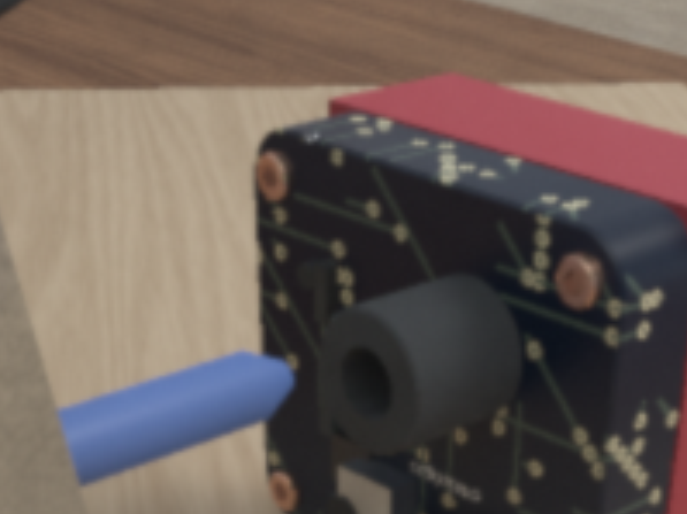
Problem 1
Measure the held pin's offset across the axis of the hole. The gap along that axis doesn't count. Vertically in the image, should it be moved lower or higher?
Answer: Lower
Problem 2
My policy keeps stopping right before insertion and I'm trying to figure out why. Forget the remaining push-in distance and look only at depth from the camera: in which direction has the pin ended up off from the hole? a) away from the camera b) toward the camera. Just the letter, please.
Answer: a
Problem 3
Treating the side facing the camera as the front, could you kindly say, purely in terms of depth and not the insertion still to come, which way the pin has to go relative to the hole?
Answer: Toward the front
